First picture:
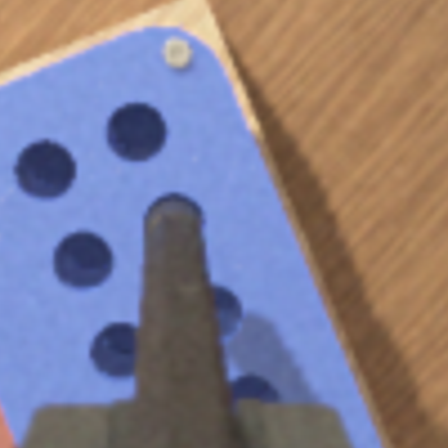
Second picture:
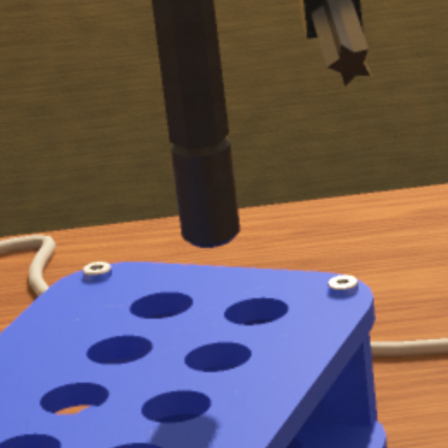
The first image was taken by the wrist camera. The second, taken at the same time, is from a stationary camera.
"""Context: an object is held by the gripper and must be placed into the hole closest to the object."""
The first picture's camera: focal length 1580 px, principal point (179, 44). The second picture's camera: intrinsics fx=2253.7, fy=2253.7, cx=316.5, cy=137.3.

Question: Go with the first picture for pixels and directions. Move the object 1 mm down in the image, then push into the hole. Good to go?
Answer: Yes. It's already straight, so go ahead.
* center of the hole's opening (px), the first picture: (174, 223)
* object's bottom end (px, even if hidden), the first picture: (173, 228)
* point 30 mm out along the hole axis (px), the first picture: (173, 252)
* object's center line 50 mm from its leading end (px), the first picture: (177, 295)
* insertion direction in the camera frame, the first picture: [0.00, -0.01, 1.00]
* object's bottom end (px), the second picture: (211, 239)
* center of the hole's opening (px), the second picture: (217, 356)
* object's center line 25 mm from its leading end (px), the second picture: (189, 59)
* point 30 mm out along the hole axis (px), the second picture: (192, 146)
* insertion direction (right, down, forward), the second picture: [0.09, 0.93, 0.34]
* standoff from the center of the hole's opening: 16 mm
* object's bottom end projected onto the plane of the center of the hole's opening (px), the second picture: (225, 352)
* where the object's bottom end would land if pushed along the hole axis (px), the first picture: (174, 214)
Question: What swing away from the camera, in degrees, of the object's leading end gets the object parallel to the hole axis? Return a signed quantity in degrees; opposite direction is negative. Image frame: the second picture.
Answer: -1
